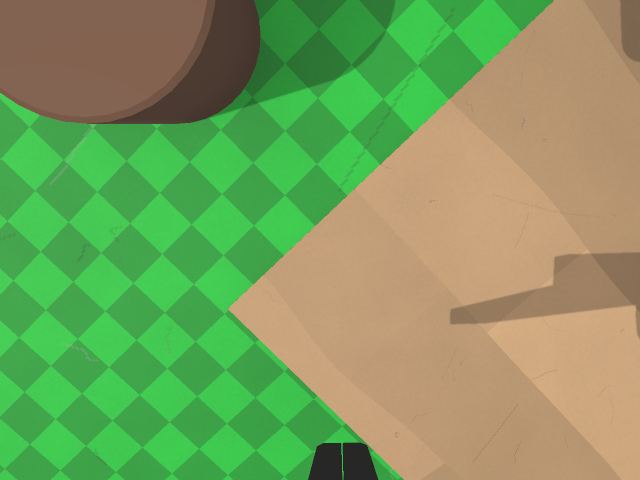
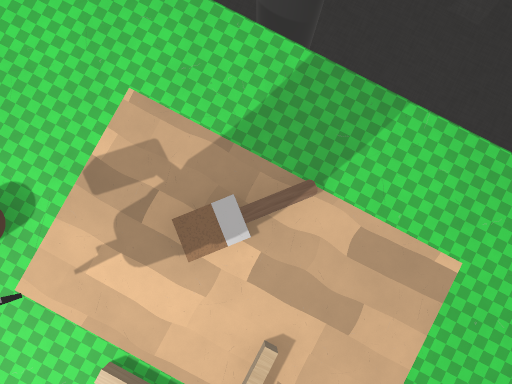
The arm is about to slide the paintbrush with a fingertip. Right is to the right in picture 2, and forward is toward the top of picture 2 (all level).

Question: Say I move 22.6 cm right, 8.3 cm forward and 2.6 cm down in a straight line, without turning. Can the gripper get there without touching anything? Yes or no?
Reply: Yes
